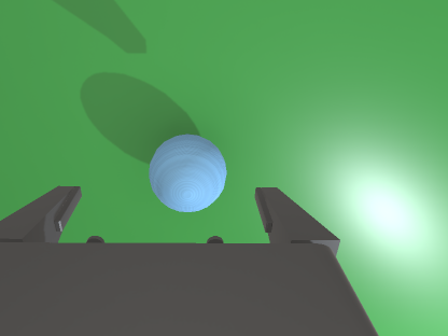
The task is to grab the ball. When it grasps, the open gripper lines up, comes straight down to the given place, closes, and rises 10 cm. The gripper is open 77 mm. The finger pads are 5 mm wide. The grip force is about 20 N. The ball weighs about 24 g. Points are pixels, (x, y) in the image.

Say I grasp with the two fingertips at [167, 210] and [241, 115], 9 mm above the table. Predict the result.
It's held firmly, and lifts cleanly.
